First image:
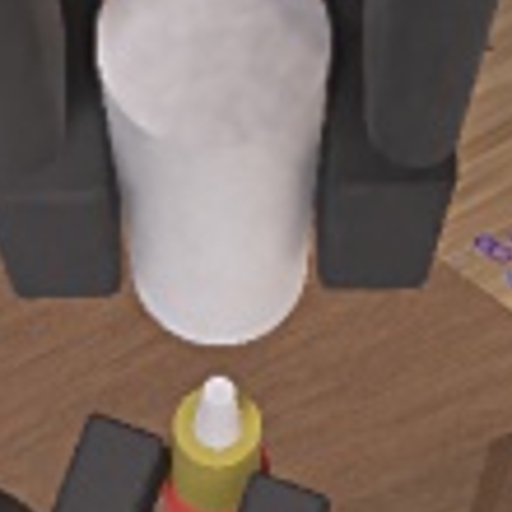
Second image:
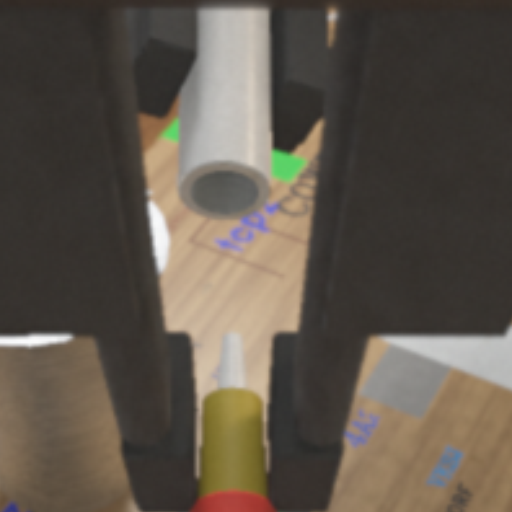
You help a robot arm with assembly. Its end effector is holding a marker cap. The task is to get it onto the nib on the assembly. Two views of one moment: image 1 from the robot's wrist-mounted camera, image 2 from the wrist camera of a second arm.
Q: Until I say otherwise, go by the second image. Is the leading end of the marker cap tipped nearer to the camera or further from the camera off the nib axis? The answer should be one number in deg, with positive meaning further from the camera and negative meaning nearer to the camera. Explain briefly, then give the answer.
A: Leading end at (224, 192)
30 mm back along its center line: (225, 35)
If it were straight, that would be at (224, 46)
The difference has a component of 11.9 px nearer to the camera
At about 5.08 px/mm, that's 11.9 / 5.08 = 2.3 mm
Its back end leans asin(2.3 / 30) = 4° that way, so its leading end points further from the camera
=> 4
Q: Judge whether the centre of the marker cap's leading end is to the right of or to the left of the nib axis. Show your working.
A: Leading end at (224, 192), nib at (232, 338)
Gap along the axis ≈ 27.5 mm
Pushed straight on, it lands at (224, 345)
Its miss has a component of 7.3 px to the left
Scale that way ≈ 7.11 px/mm
Offset = 7.3 / 7.11 = 1.0 mm
=> left
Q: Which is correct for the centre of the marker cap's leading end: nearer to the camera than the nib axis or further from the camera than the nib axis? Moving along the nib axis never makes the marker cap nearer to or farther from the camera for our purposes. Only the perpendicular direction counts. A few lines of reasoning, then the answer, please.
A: The second image: leading end at (224, 192), nib at (232, 338)
The first image: leading end at (219, 261), nib at (219, 391)
Let g be the gap along the axis, d the offset away from the second image's camera, and s the offset to the right in the second image
s ≈ -1.0 mm
In the second image it looks 21.6 mm out along the axis: 0.82 g - 0.57 d = 21.6
In the first image it looks 10.5 mm out along the axis: 0.31 g + 0.9 d - 0.29 s = 10.5
Solving: g = 27.6 mm, d = 1.8 mm
=> further
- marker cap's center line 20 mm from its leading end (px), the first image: (217, 177)
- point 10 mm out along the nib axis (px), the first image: (220, 356)
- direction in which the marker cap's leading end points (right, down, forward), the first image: [-0.02, 0.27, 0.96]
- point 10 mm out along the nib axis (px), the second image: (231, 280)
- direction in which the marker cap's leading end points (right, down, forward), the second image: [0.01, 0.94, -0.33]
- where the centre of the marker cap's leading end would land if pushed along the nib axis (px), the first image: (215, 371)
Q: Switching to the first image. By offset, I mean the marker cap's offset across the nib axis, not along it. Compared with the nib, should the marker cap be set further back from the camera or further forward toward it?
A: Further forward
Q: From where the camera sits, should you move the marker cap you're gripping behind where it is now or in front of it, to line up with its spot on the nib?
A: In front
